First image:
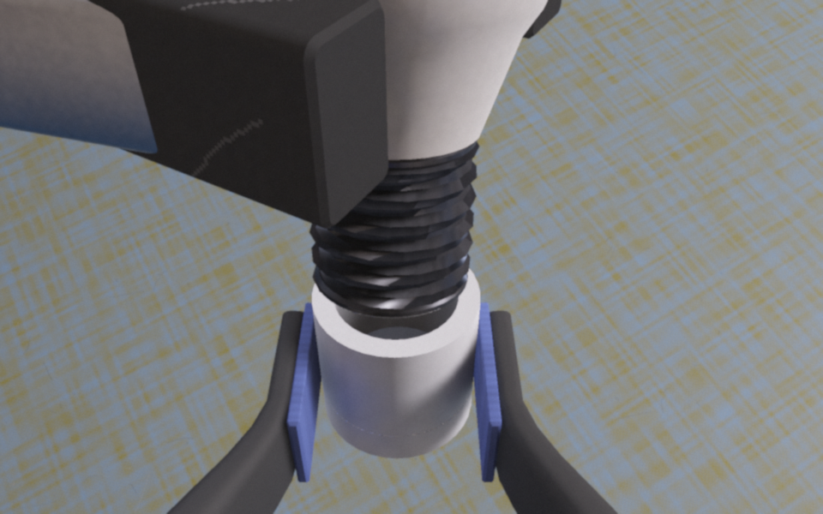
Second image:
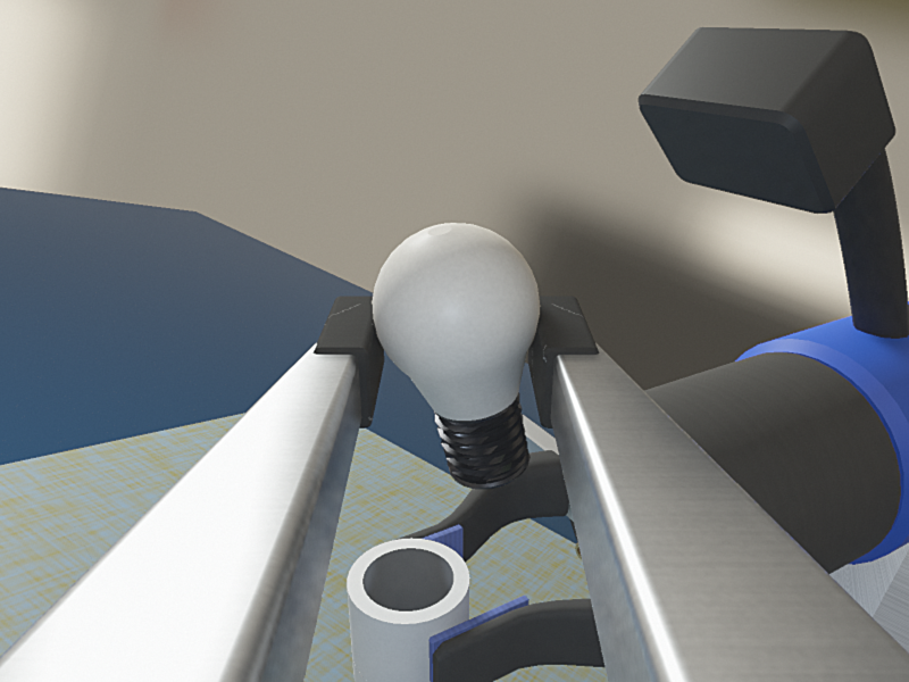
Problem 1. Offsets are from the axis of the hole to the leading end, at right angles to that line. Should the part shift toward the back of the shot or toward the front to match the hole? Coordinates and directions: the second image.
Toward the front

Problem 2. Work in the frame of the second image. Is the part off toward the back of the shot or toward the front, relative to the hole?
Toward the back

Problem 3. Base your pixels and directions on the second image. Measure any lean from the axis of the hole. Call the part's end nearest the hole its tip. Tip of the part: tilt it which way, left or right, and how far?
10.9° to the left

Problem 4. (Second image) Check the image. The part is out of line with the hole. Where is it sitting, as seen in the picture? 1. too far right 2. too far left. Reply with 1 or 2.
1

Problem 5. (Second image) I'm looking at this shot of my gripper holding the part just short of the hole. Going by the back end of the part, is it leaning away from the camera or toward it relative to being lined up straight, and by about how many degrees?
Toward the camera, 5.0°
